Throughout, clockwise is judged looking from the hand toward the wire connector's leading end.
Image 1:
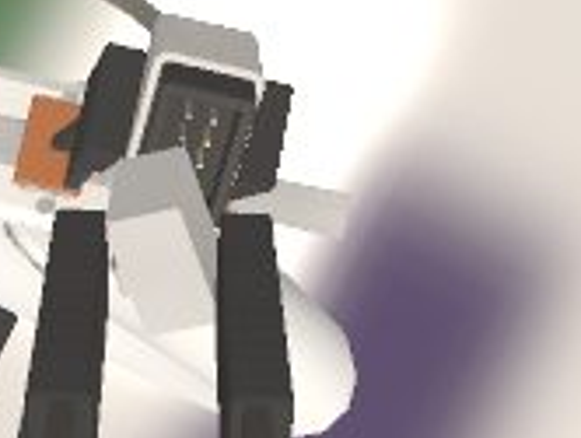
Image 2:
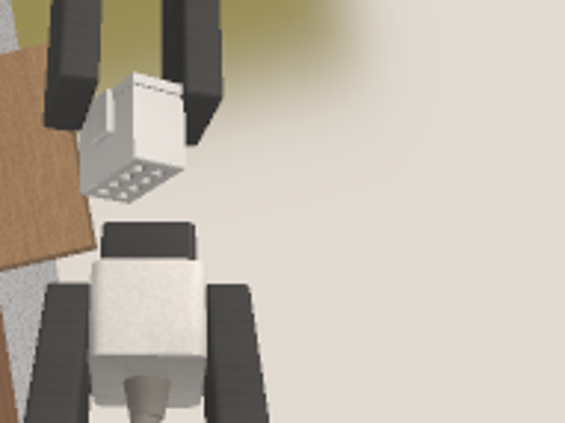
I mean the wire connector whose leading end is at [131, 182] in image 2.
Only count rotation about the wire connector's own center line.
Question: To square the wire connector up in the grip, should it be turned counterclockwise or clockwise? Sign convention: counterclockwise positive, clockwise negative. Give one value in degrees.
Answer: -18
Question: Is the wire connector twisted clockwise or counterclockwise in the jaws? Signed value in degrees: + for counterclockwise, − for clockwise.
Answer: 18
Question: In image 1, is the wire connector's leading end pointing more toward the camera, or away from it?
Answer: away
